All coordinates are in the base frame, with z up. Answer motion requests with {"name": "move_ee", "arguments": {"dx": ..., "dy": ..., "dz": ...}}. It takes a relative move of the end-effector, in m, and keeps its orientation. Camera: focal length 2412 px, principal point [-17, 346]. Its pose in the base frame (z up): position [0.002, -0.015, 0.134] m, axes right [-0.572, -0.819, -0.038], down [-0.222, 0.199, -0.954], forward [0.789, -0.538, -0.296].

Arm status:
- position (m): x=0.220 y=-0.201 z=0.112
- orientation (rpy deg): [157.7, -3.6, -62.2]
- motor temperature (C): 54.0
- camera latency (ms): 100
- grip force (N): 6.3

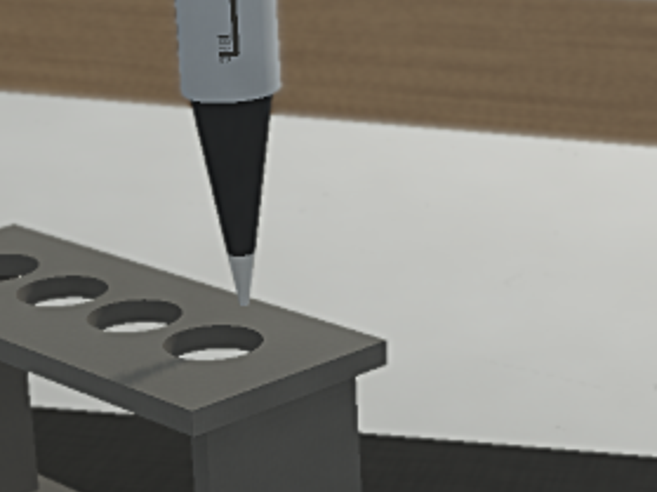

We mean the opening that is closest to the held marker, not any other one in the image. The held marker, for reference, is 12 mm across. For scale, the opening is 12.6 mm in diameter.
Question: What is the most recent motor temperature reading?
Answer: 54.0 C
